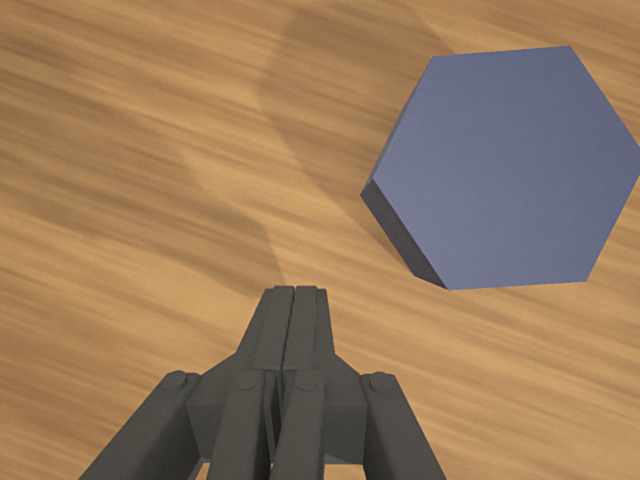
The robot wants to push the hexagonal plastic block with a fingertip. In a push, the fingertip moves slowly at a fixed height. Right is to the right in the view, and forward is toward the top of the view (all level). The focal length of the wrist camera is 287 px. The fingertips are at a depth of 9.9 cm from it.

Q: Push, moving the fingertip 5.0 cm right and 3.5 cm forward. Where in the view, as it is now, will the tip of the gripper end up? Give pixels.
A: [441, 209]

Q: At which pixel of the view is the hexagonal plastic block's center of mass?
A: [479, 180]

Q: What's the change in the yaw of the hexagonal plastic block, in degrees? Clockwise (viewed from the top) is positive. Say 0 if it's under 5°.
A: 0
